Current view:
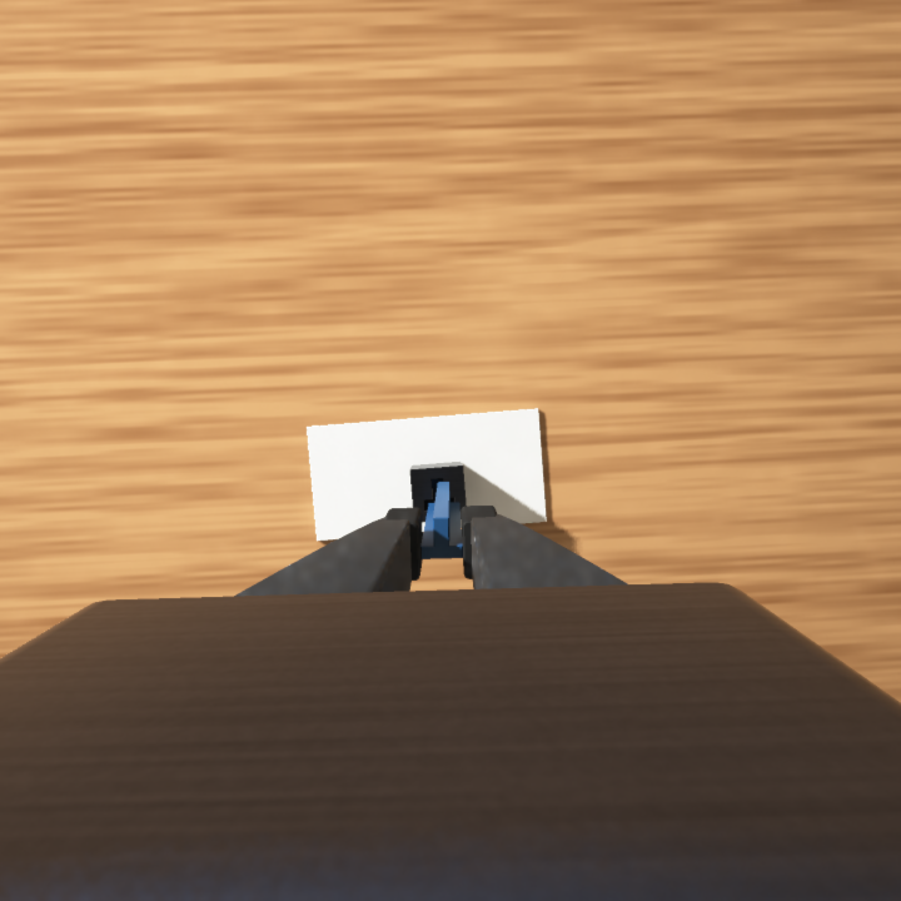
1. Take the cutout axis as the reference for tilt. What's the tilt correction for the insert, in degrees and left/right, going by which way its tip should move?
2.0° left

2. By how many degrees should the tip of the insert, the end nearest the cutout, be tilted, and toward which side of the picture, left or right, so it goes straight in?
2.0° to the left

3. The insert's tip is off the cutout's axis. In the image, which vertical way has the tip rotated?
Up

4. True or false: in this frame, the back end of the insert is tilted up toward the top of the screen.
False

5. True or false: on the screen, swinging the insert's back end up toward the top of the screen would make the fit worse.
False

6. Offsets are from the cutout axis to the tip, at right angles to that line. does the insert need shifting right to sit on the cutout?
no

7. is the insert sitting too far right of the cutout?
yes
